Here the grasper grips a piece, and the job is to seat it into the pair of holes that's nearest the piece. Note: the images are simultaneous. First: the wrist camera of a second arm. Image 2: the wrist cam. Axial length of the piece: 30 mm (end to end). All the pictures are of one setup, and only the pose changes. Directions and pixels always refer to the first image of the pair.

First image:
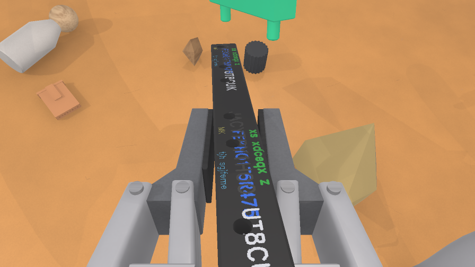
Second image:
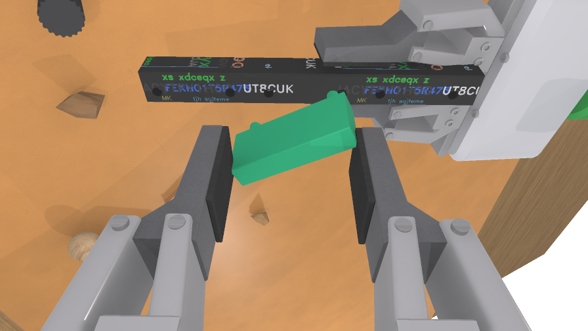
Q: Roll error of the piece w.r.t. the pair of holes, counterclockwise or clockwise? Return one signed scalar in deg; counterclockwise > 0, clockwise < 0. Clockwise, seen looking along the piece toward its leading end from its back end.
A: 27
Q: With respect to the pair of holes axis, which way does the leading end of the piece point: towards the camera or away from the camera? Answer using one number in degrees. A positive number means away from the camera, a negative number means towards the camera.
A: 0
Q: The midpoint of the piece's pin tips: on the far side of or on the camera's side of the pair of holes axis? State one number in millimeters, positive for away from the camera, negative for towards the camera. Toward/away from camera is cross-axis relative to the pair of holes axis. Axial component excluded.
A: 6.7
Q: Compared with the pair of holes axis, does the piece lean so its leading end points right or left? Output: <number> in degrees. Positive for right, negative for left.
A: 0
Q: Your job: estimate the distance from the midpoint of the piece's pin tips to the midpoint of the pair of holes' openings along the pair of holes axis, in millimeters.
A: 27.8 mm

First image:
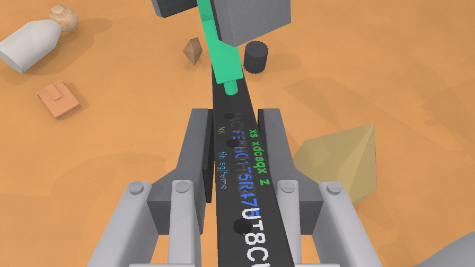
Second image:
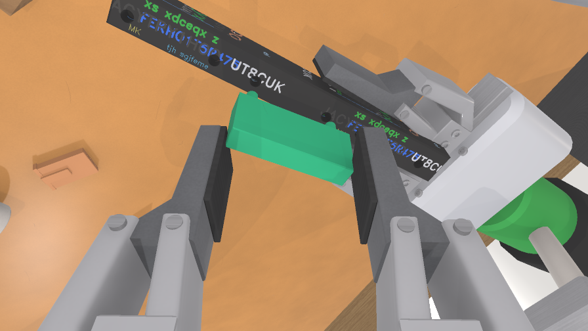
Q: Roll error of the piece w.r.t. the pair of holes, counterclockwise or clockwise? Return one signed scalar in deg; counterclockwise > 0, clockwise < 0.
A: 4
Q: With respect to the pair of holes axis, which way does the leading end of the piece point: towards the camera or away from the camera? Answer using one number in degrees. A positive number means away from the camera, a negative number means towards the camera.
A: 4
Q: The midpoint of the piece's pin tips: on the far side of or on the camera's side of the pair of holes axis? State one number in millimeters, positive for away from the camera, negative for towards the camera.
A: 0.0
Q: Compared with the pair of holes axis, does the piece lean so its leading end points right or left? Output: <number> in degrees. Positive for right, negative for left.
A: 10
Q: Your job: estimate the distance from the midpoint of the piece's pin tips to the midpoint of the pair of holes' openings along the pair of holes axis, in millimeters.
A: 11.0 mm

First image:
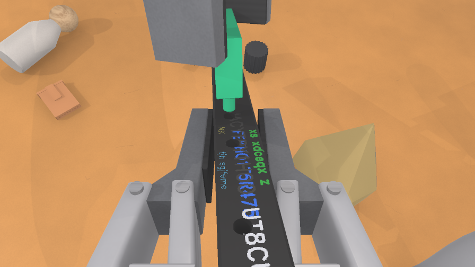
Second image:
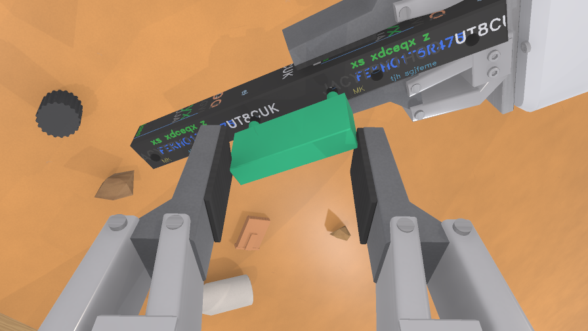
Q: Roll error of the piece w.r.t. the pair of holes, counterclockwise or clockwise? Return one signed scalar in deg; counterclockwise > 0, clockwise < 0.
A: 0
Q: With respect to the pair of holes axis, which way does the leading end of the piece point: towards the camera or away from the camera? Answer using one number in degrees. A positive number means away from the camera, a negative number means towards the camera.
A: 0
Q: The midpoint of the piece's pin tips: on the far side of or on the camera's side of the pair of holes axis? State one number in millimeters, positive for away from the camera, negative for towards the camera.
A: 0.0
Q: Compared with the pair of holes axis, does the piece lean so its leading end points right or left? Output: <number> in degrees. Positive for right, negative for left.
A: 0
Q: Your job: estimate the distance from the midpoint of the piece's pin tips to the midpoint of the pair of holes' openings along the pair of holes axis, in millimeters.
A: 2.9 mm

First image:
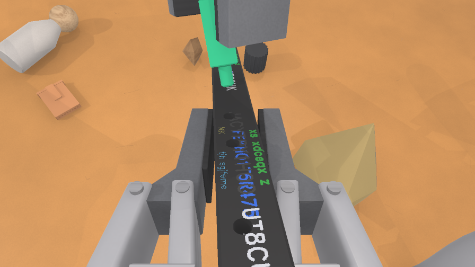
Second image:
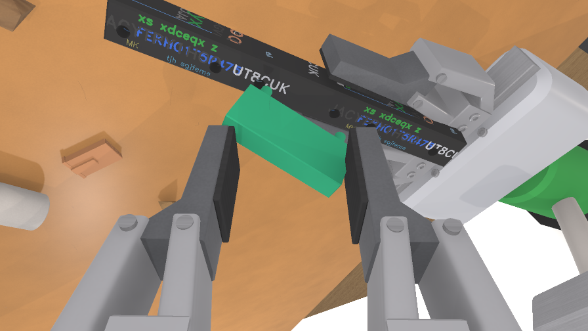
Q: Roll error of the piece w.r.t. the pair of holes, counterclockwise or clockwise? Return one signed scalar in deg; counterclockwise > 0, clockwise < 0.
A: -1
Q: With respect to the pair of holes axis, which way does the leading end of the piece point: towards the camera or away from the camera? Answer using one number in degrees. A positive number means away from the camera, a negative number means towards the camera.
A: -17
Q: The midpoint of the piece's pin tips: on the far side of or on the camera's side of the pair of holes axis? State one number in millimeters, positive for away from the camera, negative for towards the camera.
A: -2.7
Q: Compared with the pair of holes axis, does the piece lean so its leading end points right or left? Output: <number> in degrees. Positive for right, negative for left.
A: 8
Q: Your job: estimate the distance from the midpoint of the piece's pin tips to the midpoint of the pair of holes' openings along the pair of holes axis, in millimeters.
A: 8.8 mm
